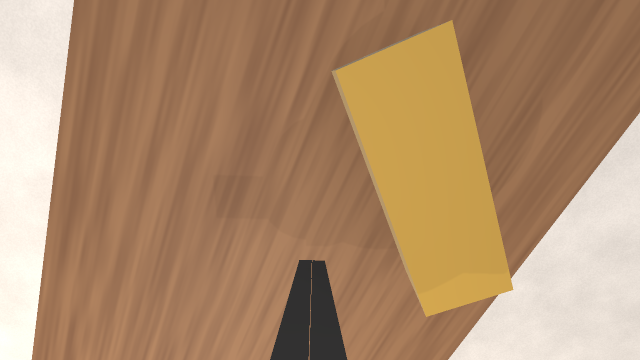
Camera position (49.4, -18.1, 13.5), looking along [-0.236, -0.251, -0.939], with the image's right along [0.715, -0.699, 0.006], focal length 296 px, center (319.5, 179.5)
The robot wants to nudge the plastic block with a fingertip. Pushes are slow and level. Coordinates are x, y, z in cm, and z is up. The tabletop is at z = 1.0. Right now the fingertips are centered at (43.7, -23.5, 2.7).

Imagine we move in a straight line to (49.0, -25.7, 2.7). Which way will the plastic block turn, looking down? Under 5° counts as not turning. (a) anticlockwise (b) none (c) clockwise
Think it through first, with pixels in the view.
The push goes from (311, 265) to (443, 221).
In the view, it goes mostly right.
The center of mass is at (422, 180).
The push's line passes below the center of mass.
Pushing right, below the center of mass, turns it counterclockwise.
Answer: a

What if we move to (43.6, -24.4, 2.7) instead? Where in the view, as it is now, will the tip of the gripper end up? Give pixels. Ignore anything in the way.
(325, 279)

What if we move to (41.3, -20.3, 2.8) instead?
(217, 254)
